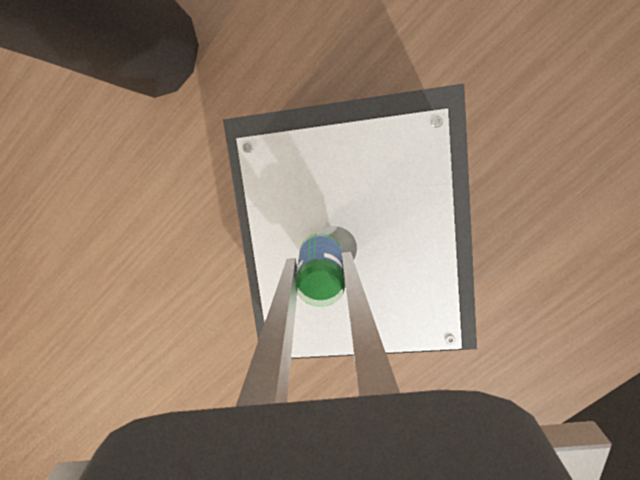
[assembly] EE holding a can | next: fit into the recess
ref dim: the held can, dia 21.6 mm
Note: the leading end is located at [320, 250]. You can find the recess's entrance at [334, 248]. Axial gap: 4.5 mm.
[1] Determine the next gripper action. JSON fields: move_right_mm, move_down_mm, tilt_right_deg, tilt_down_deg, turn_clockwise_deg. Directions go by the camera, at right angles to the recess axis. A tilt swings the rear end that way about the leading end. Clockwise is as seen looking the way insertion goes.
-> {"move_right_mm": 6.9, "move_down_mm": -0.4, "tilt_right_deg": -6, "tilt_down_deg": -15, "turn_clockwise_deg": 0}
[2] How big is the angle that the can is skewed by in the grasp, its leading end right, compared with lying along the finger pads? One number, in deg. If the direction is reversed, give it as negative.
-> 0
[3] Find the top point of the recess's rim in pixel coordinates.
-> [334, 225]
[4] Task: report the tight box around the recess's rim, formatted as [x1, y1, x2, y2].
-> [311, 225, 357, 270]
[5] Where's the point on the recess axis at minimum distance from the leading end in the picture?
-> [333, 250]
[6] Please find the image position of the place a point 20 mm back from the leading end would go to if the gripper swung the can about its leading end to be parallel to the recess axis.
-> [315, 259]
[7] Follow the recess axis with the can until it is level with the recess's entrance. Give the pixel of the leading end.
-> [321, 248]
